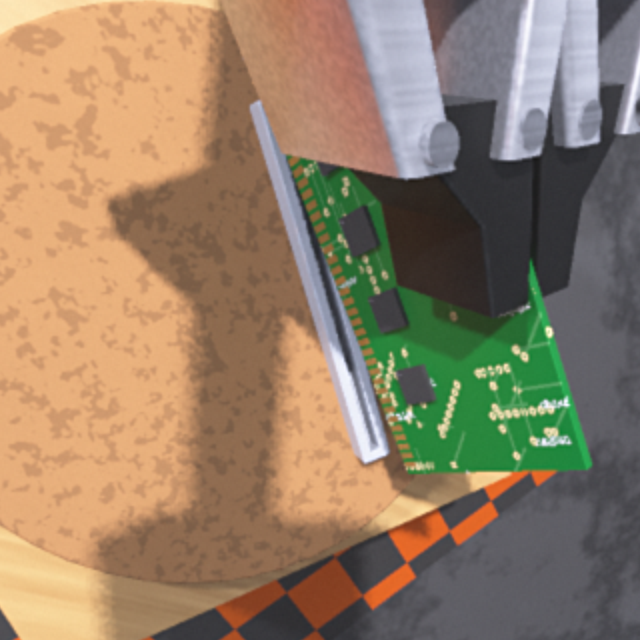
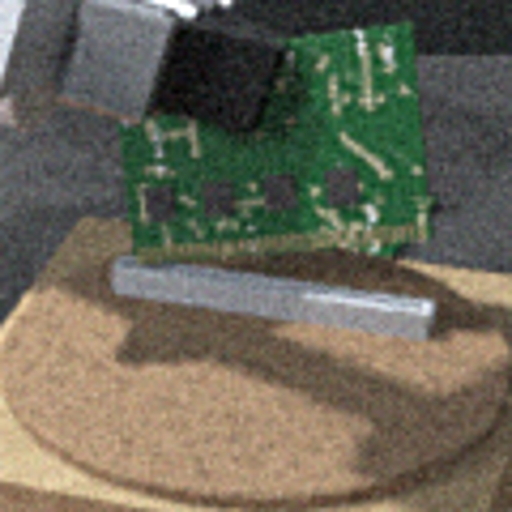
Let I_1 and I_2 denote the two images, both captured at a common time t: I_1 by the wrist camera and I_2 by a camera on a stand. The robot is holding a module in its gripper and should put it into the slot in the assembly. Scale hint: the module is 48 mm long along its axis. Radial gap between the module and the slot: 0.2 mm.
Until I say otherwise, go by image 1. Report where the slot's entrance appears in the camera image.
[333, 300]

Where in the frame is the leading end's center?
[349, 313]

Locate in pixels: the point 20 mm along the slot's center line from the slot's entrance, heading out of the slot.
[369, 313]

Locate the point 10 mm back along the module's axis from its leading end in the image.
[377, 302]

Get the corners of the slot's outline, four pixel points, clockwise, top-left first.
[275, 118], [286, 116], [379, 445], [370, 448]

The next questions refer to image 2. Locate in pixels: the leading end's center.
[278, 252]

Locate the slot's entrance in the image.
[270, 283]

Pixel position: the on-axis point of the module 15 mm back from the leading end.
[271, 188]

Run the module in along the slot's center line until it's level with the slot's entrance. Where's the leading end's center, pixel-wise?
[276, 284]

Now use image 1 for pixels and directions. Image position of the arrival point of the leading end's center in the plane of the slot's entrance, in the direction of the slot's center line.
[336, 308]

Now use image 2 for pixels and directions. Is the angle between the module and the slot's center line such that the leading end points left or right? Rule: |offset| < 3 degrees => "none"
Right

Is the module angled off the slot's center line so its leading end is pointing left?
No

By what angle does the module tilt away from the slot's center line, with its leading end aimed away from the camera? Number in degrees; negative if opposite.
-20

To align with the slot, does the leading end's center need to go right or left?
Left

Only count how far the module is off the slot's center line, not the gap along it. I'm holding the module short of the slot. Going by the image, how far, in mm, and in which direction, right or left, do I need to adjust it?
2 mm, left
